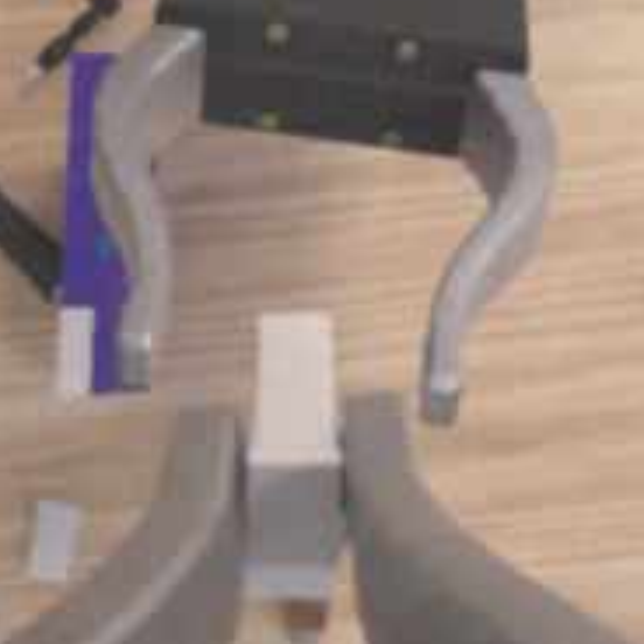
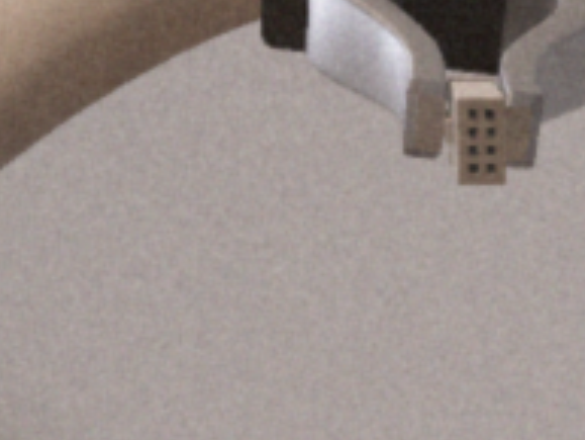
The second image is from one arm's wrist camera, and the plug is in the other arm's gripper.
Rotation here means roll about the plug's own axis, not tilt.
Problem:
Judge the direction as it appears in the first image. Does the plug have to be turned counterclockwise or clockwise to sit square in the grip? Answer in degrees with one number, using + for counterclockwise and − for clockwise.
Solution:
+7
